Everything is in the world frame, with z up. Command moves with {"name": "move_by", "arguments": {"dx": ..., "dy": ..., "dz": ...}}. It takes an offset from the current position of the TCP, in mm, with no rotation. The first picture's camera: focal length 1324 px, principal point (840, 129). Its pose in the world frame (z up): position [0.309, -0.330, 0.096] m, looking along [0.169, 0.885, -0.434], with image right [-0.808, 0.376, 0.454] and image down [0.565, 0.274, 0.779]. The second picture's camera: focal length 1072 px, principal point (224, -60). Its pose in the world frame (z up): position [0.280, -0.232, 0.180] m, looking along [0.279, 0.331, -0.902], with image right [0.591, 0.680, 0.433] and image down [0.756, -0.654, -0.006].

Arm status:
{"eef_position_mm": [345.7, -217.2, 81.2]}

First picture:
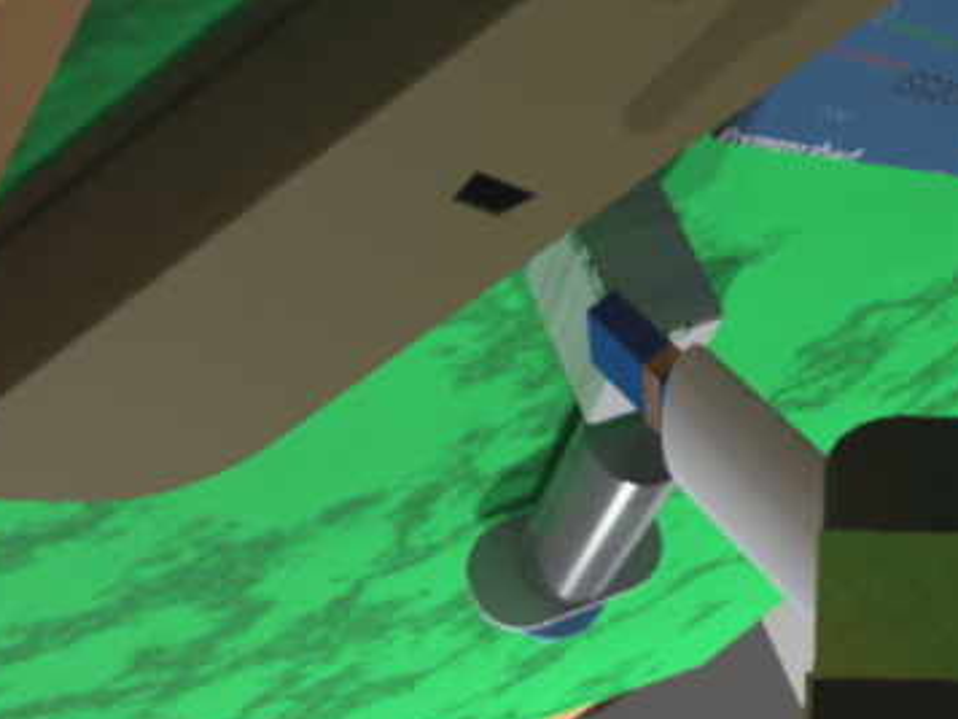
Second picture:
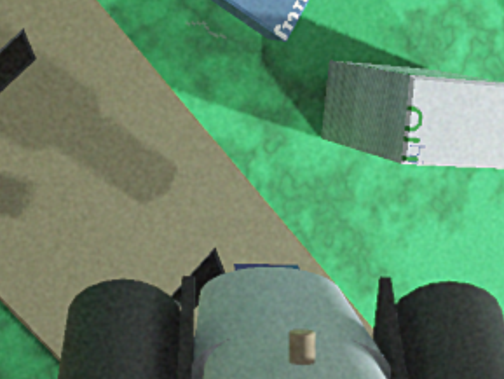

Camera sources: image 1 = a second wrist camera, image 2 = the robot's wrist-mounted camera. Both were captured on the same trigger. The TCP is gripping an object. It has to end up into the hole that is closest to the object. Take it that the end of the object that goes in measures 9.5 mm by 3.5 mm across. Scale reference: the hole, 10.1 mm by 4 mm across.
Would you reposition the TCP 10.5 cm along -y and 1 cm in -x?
{"name": "move_by", "arguments": {"dx": -10.0, "dy": -105.0, "dz": 0.0}}
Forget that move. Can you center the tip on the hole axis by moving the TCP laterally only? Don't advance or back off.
{"name": "move_by", "arguments": {"dx": 2.9, "dy": -5.7, "dz": 0.0}}
